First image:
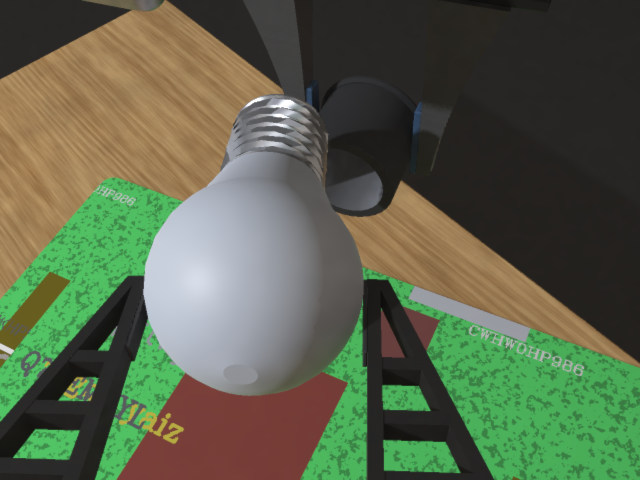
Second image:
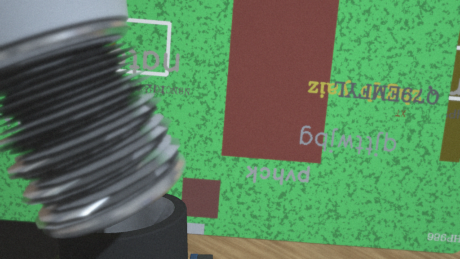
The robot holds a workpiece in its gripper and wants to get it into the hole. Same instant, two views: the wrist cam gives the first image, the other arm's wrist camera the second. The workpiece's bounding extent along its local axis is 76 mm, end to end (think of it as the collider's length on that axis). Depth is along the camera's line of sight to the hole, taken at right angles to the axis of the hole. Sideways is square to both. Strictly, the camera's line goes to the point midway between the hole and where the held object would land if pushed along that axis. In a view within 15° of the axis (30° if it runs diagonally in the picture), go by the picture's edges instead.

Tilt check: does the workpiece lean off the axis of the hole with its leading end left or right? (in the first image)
Left
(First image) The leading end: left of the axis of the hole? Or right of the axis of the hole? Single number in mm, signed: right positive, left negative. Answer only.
-22.0
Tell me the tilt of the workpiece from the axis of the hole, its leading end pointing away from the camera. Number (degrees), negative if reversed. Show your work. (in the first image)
If it were straight, the workpiece would be seen about 50° from end-on
It's seen about 35° from end-on
Its tail end leans 50 - 35 = 15° toward the camera, so its leading end points away from the camera
Answer: 15
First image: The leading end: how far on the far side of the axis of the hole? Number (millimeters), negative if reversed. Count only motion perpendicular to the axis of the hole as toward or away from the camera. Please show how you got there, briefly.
The first image: leading end at [280, 133], hole at [342, 180]
The second image: leading end at [120, 192], hole at [125, 210]
Let g be the gap along the axis, d the offset away from the first image's camera, and s the offset to the right in the first image
s ≈ -22.0 mm
In the first image it looks -3.7 mm out along the axis: 0.78 g + 0.63 d + 0.04 s = -3.7
In the second image it looks -0.7 mm across the axis (right is positive): 0.69 d - 0.73 s = -0.7
Solving: g = 16.0 mm, d = -24.3 mm
Answer: -24.3
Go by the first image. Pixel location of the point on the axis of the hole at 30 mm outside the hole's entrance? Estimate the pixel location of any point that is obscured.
[304, 253]
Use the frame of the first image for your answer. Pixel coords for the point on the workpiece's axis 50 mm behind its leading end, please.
[258, 269]
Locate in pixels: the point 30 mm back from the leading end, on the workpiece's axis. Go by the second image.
[31, 19]
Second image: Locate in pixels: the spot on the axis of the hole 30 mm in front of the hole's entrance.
[119, 101]
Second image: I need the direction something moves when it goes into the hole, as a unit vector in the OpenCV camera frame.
[0.00, 0.99, 0.16]
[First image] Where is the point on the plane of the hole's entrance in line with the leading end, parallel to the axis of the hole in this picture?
[304, 95]
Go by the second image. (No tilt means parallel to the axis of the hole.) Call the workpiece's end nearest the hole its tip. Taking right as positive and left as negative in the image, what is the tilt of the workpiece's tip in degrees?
21°
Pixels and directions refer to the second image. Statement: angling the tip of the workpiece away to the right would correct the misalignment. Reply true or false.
false
